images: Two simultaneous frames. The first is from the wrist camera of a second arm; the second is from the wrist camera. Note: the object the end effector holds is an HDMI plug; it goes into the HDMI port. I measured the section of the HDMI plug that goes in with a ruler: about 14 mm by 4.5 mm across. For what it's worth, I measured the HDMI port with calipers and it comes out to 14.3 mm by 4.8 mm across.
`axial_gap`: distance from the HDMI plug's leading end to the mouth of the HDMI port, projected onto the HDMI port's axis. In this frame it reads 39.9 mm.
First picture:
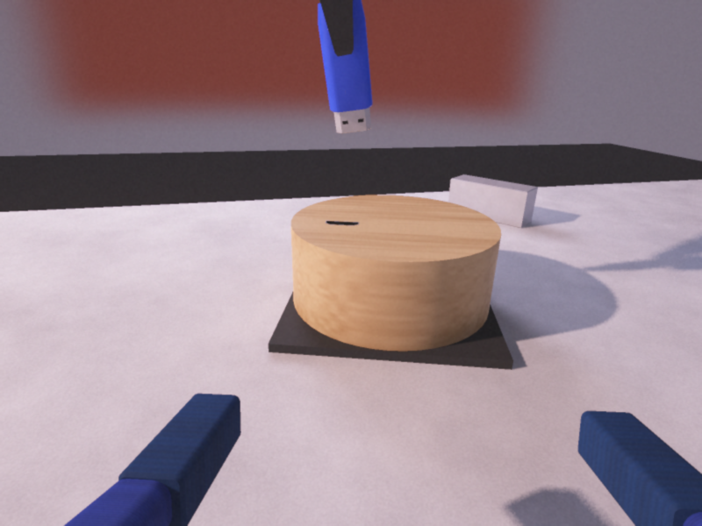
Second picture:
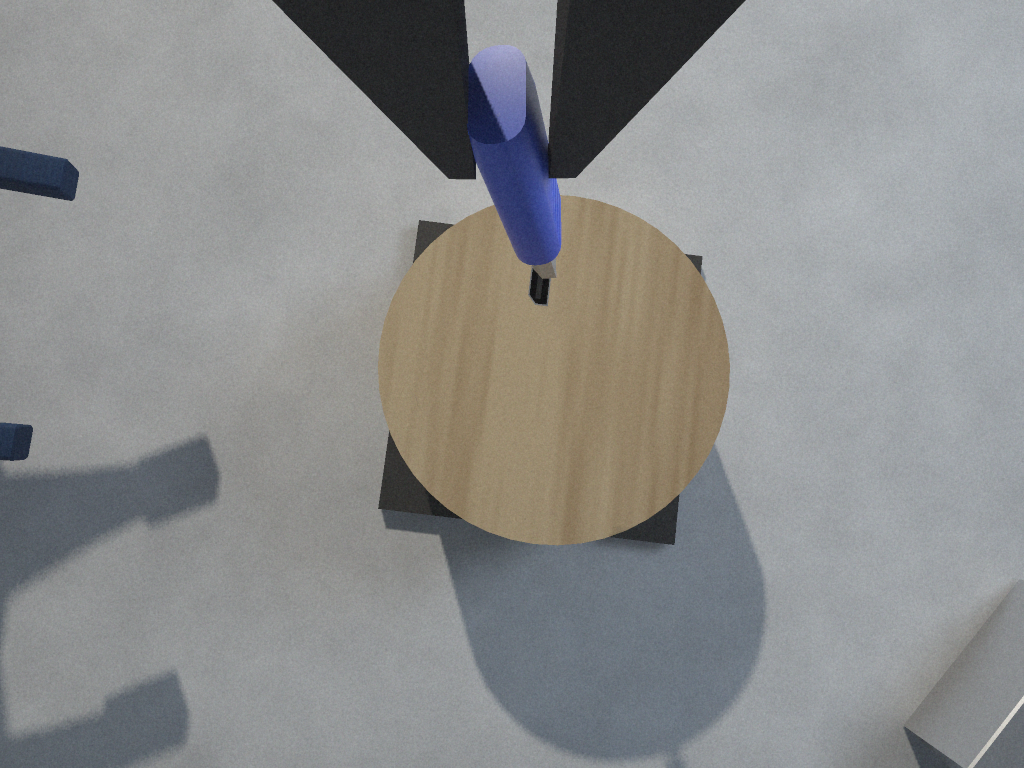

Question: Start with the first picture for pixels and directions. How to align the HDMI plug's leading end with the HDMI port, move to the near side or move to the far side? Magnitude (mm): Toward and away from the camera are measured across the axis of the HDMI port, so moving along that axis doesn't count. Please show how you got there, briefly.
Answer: The first picture: lower end at (354, 130), HDMI port at (342, 223)
The second picture: lower end at (544, 246), HDMI port at (540, 277)
Let g be the gap along the axis, d the offset away from the first picture's camera, and s the offset to the right in the first picture
s ≈ 4.4 mm
In the first picture it looks 37.3 mm out along the axis: 0.95 g + 0.31 d = 37.3
In the second picture it looks -0.8 mm across the axis (right is positive): 0.97 d + 0.23 s = -0.8
Solving: g = 39.9 mm, d = -1.9 mm
Answer: 1.9 mm to the far side

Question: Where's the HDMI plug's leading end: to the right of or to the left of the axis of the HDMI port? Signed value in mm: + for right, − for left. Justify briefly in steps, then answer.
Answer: Lower end at (354, 130), HDMI port at (342, 223)
Gap along the axis ≈ 39.9 mm
Pushed straight in, it lands at (352, 224)
Its miss has a component of 10.1 px right
Scale that way ≈ 2.28 px/mm
Offset = 10.1 / 2.28 = 4.4 mm
Answer: 4.4

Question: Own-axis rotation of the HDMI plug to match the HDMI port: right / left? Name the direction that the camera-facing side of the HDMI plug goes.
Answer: Left

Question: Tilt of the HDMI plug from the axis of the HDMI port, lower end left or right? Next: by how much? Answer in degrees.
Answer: 8 deg right

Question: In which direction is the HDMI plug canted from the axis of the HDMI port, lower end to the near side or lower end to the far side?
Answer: Far side

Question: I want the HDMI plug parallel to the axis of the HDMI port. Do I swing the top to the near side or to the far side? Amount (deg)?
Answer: 13 deg to the far side
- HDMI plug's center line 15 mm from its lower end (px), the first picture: (349, 91)
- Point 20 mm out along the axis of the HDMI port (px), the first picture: (342, 178)
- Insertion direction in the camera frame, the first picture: [-0.02, 0.92, 0.40]
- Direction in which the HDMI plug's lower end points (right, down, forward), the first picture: [0.11, 0.80, 0.59]
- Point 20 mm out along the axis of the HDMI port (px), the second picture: (546, 254)
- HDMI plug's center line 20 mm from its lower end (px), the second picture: (528, 194)
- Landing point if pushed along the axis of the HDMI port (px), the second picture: (533, 293)

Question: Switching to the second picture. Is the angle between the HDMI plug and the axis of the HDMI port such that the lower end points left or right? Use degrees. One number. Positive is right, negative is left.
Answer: 12
